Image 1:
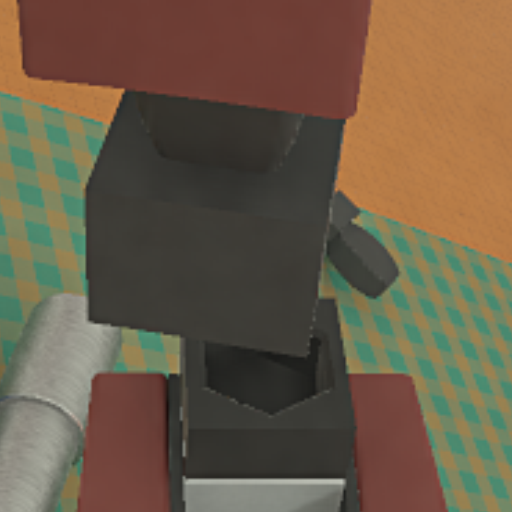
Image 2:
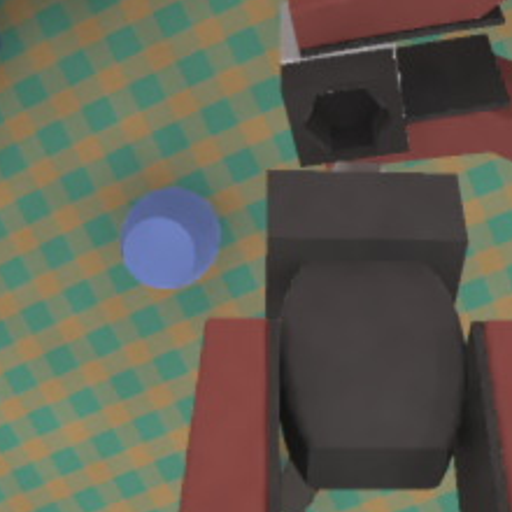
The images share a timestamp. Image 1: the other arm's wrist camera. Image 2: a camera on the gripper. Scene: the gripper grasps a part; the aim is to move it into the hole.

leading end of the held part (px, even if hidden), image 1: (220, 285)
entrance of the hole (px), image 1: (265, 359)
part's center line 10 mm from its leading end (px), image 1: (227, 191)
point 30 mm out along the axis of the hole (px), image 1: (298, 74)
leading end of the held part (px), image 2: (356, 187)
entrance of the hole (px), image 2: (347, 122)
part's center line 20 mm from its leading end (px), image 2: (364, 294)
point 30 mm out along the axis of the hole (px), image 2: (358, 276)
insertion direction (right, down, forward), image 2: [-0.02, -0.83, 0.56]
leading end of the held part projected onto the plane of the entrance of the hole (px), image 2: (352, 146)
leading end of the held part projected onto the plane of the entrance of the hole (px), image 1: (214, 359)

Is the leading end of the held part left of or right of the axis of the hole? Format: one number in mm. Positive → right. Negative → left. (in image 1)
-4.5

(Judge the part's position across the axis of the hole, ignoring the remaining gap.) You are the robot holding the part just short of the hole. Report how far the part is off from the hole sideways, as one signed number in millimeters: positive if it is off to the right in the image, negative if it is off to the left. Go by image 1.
-4.5 mm

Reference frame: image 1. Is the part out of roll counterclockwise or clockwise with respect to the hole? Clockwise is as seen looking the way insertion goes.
clockwise

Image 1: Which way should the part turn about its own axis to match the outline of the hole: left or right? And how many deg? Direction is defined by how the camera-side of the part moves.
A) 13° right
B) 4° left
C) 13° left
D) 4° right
A

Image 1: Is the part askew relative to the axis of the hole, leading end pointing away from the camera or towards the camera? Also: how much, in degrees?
0°

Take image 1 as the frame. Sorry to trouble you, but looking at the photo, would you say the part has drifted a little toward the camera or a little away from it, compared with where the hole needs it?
toward

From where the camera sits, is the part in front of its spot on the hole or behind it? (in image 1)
in front

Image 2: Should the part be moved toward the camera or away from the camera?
toward the camera
